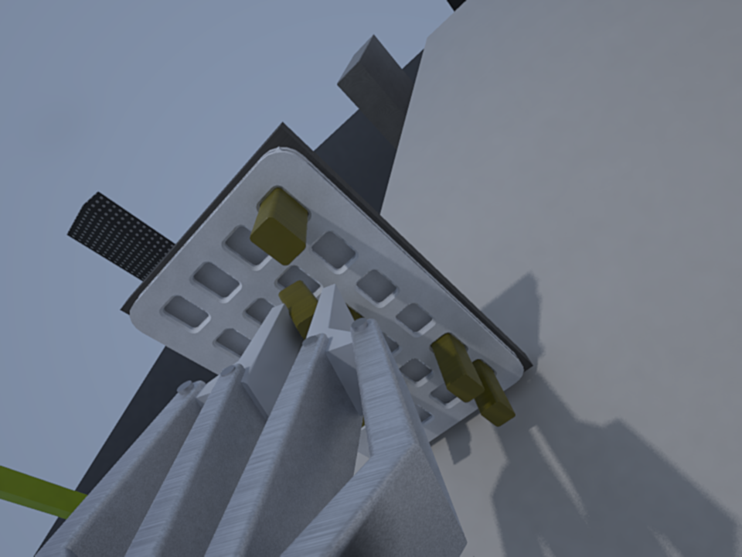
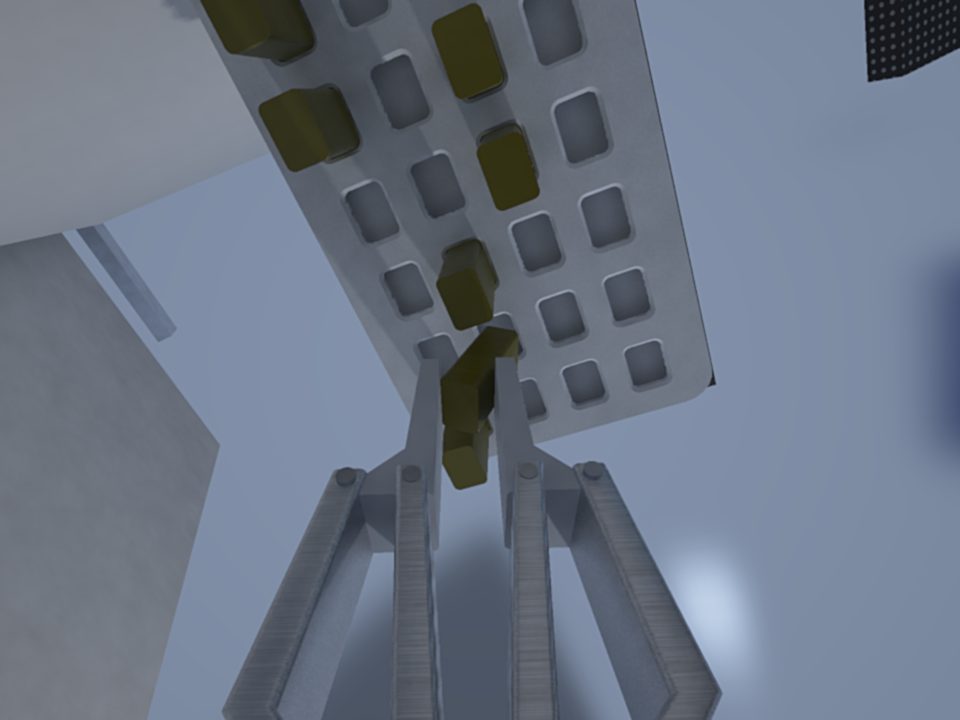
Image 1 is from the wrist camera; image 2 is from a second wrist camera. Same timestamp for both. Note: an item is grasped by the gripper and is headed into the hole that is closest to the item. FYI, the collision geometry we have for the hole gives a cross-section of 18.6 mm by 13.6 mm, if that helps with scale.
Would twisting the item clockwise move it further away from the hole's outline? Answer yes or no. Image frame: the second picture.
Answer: Yes

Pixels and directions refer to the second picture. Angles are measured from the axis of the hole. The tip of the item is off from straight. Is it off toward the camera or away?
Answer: toward

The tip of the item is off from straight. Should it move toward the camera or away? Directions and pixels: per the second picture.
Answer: away

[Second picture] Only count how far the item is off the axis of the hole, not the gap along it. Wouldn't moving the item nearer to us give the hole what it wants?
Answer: No

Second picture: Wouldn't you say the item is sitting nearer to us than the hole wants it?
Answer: Yes

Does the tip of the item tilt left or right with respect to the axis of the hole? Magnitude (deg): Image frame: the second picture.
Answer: right, 20°
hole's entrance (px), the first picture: [299, 285]
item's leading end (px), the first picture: [298, 301]
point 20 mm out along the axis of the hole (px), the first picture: [297, 310]
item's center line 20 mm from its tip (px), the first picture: [309, 317]
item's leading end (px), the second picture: [500, 350]
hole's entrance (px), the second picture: [499, 340]
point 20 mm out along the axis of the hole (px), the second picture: [499, 365]
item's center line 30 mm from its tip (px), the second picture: [467, 395]
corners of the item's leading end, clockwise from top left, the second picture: [483, 324], [518, 330], [517, 374], [484, 367]
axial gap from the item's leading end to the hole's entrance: 11 mm
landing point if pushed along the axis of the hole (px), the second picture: [501, 337]
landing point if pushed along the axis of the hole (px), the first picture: [299, 288]

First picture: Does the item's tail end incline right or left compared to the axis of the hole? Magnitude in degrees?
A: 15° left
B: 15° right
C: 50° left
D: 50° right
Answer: B

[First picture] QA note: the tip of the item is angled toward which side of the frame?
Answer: Left
